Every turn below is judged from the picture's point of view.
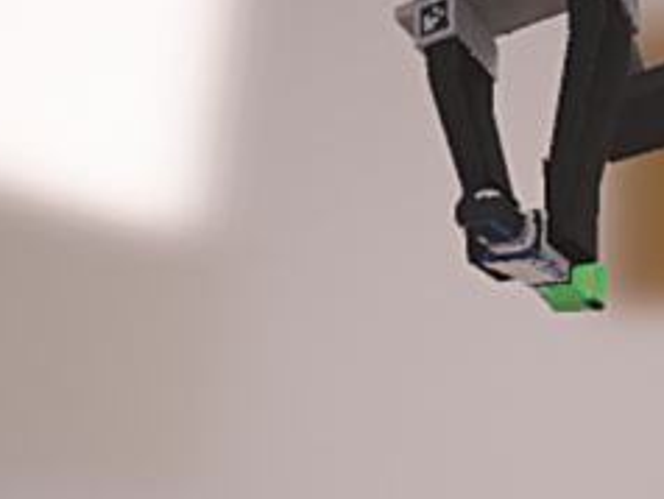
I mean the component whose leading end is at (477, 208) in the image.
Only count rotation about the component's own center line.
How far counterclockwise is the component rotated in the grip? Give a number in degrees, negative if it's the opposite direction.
-6
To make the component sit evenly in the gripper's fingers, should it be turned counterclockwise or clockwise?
Counterclockwise
